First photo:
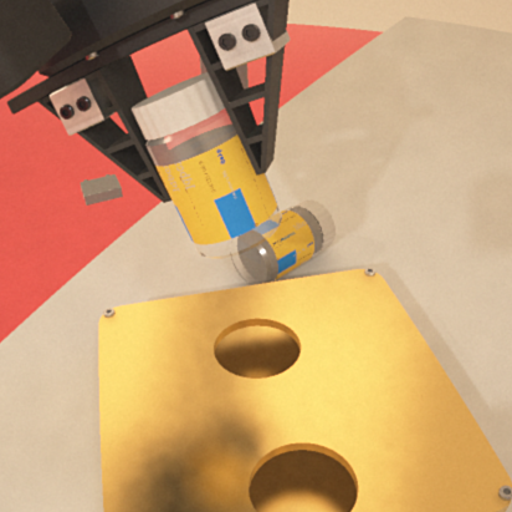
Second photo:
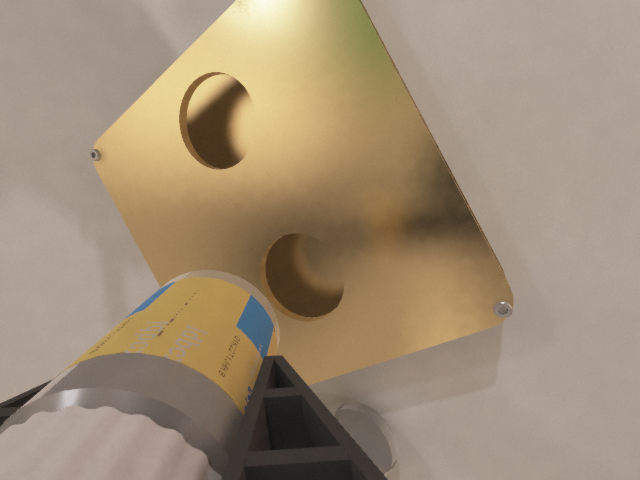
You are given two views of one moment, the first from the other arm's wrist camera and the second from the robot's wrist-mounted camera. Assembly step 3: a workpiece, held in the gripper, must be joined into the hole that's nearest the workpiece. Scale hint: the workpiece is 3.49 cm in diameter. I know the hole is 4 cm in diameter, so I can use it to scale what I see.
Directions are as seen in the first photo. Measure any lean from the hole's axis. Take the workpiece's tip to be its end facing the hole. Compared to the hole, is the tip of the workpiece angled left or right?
Right.
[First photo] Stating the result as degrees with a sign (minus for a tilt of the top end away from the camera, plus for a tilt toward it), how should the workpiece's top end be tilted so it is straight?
+8°
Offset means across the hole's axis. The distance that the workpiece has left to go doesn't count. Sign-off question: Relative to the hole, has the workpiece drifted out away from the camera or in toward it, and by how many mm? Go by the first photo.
In toward the camera, 5.1 mm
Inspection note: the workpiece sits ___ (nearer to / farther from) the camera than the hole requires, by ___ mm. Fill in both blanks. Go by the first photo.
Nearer to, 5.1 mm
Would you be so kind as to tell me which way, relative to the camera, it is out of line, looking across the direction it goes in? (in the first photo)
Toward the camera
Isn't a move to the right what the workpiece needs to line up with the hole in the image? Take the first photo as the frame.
Yes
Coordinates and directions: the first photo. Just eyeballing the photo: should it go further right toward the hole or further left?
It should go further right.
